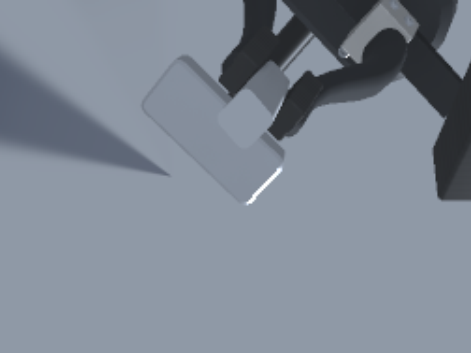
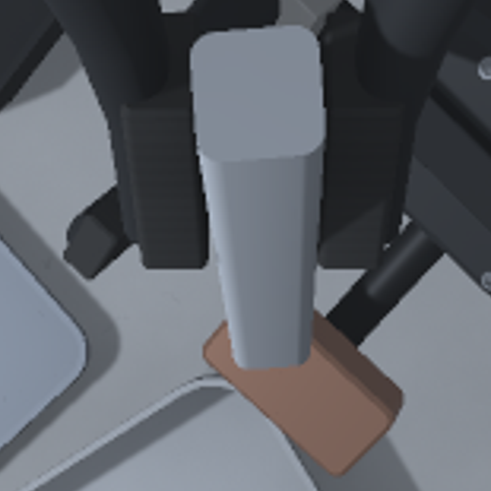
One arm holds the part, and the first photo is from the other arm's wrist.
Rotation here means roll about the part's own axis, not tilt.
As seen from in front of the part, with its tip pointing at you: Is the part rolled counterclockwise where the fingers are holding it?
No
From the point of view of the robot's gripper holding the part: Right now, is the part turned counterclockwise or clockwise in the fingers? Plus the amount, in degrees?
Counterclockwise, 4 deg
